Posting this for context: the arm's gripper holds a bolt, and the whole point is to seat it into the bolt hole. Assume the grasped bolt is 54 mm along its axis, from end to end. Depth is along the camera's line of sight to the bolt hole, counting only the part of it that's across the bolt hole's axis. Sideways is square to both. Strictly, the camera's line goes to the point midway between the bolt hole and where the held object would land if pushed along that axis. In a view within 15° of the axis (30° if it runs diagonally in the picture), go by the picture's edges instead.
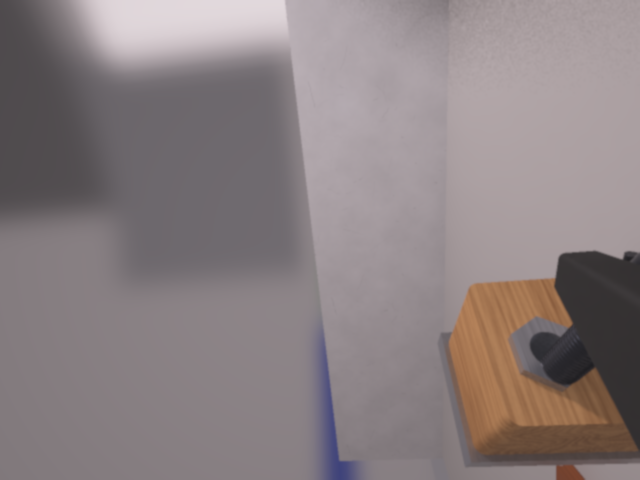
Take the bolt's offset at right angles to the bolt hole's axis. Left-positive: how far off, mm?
-3.8 mm
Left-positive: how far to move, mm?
3.8 mm
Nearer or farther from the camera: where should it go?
farther
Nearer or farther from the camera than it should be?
nearer
